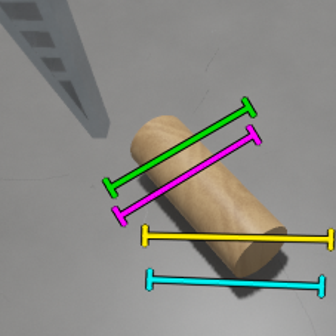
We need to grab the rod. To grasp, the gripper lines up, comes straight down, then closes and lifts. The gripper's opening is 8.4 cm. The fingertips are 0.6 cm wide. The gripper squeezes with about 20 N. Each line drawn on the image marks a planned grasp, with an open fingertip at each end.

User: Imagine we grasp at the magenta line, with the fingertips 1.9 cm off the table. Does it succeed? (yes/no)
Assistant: yes
